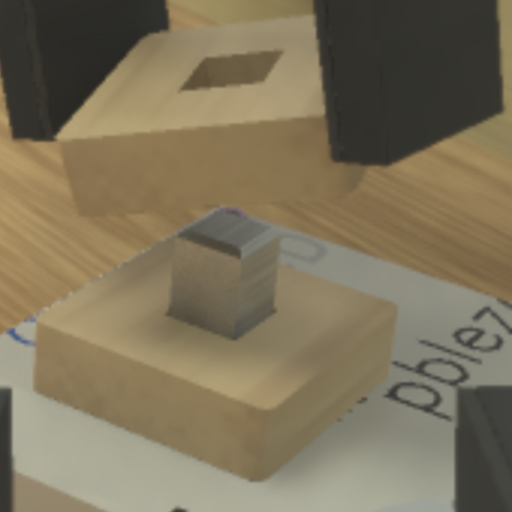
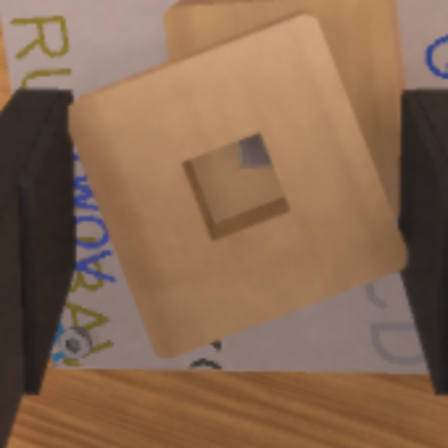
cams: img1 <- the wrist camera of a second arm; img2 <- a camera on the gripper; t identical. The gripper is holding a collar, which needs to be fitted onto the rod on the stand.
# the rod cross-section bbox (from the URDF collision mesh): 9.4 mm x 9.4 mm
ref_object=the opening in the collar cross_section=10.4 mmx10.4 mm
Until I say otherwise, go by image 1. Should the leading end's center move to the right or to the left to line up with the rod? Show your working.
Leading end at (250,146), rod at (229,228)
Gap along the axis ≈ 10.8 mm
Pushed straight on, it lands at (242,228)
Its miss has a component of 12.8 px to the right
Scale that way ≈ 8.27 px/mm
Offset = 12.8 / 8.27 = 1.5 mm
Answer: Left
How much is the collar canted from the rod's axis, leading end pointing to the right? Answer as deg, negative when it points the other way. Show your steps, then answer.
Leading end at (250,146)
10 mm back along its center line: (232,68)
If it were straight, that would be at (258,67)
The difference has a component of 25.5 px to the left
At about 8.58 px/mm, that's 25.5 / 8.58 = 3.0 mm
Its tail end leans asin(3.0 / 10) = 17° that way, so its leading end points to the right
Answer: 17
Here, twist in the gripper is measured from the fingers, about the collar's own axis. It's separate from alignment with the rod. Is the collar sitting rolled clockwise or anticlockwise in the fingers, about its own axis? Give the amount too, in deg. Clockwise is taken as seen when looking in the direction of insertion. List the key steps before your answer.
Across its leading end, its midline runs from (121,158) to (386,134)
Square in the fingers, that would run from (145,137) to (365,156)
So it's rolled about 21° anticlockwise
Answer: Anticlockwise, 21°
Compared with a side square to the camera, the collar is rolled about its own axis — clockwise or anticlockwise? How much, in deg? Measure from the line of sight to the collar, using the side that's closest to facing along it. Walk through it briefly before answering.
Across its leading end, its midline runs from (121,158) to (386,134)
Square to the camera, that would run from (113,178) to (387,114)
So it's rolled about 21° clockwise
Answer: Clockwise, 21°
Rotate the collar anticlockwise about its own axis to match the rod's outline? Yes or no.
No
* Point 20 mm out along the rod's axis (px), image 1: (244,73)
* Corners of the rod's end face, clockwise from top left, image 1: (186,229), (219,209), (271,227), (239,247)
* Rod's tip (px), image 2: (265,137)
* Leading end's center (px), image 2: (237,171)
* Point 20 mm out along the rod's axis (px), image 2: (226,190)
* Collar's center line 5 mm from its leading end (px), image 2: (236,179)
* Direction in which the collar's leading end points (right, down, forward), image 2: [0.02, 0.01, 1.00]
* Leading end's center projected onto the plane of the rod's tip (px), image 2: (257,144)
